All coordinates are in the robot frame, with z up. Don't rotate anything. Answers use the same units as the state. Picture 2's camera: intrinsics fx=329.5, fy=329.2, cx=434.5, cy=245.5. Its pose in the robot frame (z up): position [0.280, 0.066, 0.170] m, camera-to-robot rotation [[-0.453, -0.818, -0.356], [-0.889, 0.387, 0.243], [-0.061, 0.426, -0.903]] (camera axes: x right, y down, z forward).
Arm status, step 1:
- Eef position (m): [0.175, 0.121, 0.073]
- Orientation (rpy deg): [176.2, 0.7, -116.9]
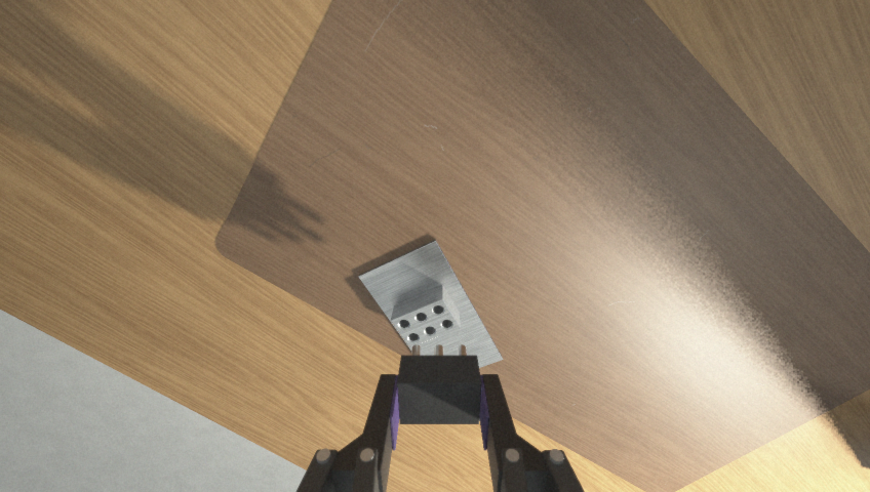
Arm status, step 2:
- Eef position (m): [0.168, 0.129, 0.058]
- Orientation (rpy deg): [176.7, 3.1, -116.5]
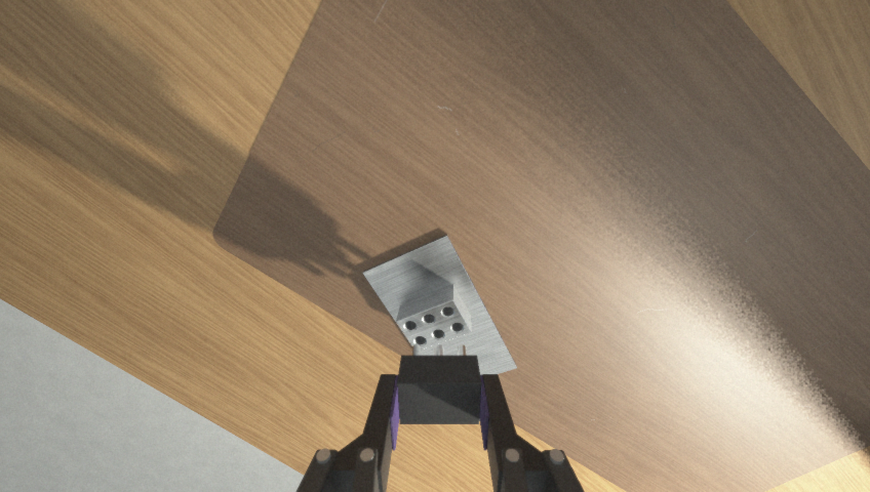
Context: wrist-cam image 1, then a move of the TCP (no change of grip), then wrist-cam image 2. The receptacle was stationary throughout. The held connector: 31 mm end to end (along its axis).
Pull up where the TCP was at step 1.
[0.175, 0.121, 0.073]

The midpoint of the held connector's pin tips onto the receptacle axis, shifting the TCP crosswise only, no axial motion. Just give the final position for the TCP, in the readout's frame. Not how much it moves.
[0.176, 0.129, 0.058]

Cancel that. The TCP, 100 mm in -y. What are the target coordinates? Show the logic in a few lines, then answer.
Now at [0.168, 0.129, 0.058]
Move by [0.000, -0.100, 0.000]
x: 0.168 + 0.000 = 0.168
y: 0.129 - 0.100 = 0.029
z: 0.058 + 0.000 = 0.058
Answer: [0.168, 0.029, 0.058]
